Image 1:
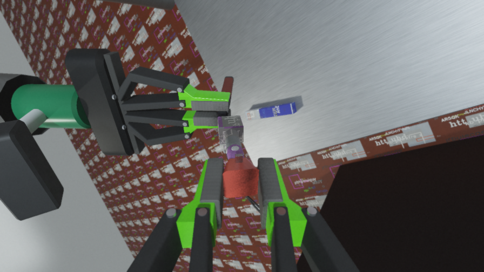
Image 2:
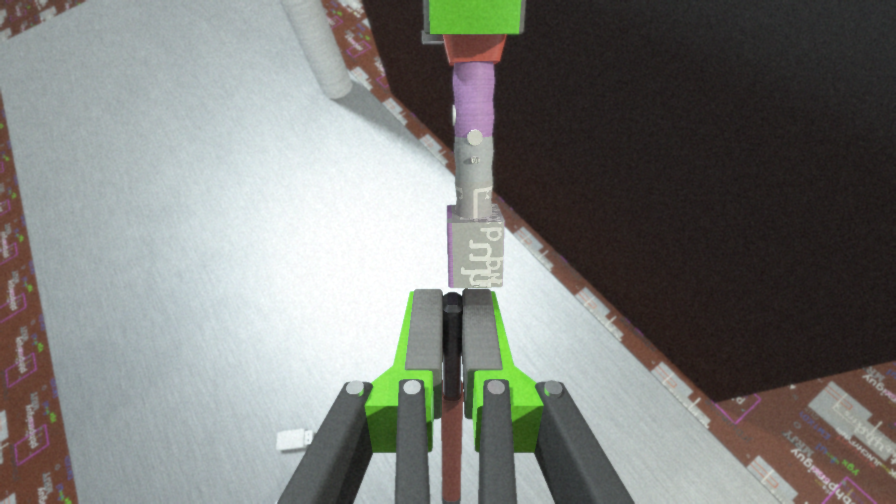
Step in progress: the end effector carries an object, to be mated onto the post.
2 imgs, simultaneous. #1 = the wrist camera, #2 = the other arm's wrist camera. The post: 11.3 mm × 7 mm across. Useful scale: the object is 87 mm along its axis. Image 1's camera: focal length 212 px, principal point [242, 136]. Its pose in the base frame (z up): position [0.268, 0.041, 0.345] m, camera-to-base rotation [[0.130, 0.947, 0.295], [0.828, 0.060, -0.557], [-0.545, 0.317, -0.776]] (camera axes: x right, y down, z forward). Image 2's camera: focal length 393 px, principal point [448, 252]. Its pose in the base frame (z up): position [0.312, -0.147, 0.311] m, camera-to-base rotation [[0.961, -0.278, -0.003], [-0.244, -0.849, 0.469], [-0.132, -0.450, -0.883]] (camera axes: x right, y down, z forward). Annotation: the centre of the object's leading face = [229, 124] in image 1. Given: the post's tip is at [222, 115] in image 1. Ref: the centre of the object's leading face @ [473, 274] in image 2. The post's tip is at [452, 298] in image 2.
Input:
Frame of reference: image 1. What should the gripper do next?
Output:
Swing the object's tail end 8° to the left and 3° away from the viewer, pivoting on its leading end. Move the object 9 mm to the left and 6 mm toward the viewer. Then guide it straight on.
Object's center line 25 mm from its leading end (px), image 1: [231, 136]
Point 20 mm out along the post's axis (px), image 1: [220, 124]
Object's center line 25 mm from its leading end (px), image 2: [473, 206]
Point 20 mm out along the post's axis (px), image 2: [452, 248]
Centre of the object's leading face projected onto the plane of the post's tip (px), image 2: [473, 286]
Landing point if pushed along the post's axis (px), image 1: [229, 121]
